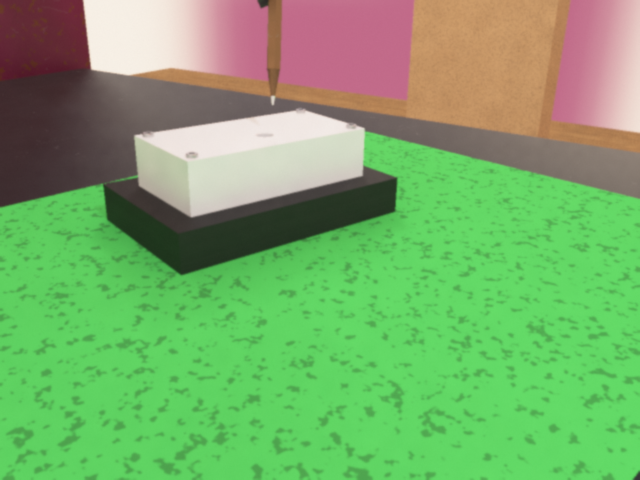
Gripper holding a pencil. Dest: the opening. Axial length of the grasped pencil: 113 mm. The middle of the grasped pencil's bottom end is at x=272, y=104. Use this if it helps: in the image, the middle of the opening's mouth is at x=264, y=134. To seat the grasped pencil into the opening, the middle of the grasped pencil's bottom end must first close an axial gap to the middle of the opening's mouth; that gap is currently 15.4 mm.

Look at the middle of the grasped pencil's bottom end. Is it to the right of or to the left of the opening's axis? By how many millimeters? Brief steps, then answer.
Lower end at x=272, y=104, opening at x=264, y=134
Gap along the axis ≈ 15.4 mm
Pushed straight in, it lands at x=273, y=132
Its miss has a component of 8.6 px to the right
Scale that way ≈ 1.81 px/mm
Offset = 8.6 / 1.81 = 4.8 mm
=> Right, 4.8 mm
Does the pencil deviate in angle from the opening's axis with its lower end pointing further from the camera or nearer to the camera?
Nearer
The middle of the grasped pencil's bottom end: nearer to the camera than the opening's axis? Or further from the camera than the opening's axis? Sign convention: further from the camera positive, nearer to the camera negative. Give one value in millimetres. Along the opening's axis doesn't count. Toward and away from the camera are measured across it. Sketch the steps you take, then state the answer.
Lower end at x=272, y=104, opening at x=264, y=134
Gap along the axis ≈ 15.4 mm
Pushed straight in, it lands at x=273, y=132
Its miss has a component of 2.4 px further from the camera
Scale that way ≈ 0.45 px/mm
Offset = 2.4 / 0.45 = 5.3 mm
=> 5.3
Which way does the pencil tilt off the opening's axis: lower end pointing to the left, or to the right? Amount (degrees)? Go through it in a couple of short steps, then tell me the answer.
Lower end at x=272, y=104
50 mm back along its center line: x=275, y=10
If it were straight, that would be at x=271, y=8
The difference has a component of 3.3 px to the right
At about 1.9 px/mm, that's 3.3 / 1.9 = 1.7 mm
Its top leans asin(1.7 / 50) = 2° that way, so its lower end points to the left
=> Left, 2°
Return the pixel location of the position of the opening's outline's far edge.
x=264, y=132
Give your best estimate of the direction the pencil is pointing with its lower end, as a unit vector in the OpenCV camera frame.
[-0.03, 0.99, 0.12]
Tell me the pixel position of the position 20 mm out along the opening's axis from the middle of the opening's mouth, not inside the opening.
x=263, y=98
